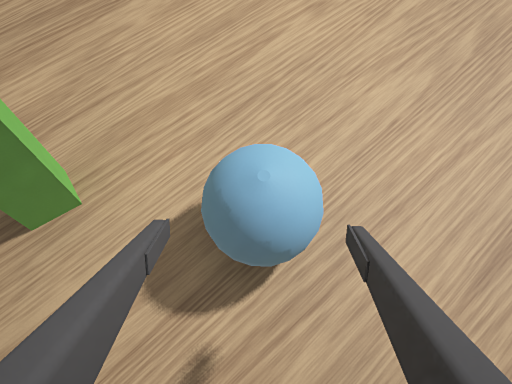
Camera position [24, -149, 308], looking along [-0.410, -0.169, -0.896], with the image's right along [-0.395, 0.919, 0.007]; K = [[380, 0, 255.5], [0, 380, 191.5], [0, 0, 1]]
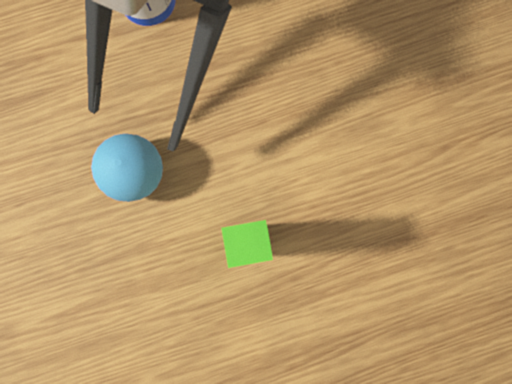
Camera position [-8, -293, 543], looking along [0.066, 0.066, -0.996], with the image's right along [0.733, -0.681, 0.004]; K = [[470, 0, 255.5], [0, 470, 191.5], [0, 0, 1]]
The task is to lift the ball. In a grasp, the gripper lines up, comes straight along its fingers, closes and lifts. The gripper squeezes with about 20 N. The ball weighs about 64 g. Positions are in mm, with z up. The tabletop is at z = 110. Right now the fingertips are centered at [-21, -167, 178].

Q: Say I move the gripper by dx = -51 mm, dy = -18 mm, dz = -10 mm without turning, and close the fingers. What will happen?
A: The fingers miss it, and close on air.

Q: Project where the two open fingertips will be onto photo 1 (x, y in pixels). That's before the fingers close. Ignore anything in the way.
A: [193, 124] and [335, 128]

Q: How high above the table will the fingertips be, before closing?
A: 58 mm

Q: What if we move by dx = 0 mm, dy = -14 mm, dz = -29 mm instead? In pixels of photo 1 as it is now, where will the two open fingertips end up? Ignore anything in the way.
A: [155, 239] and [301, 244]

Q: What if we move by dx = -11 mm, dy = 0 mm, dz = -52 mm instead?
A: [200, 246] and [329, 250]
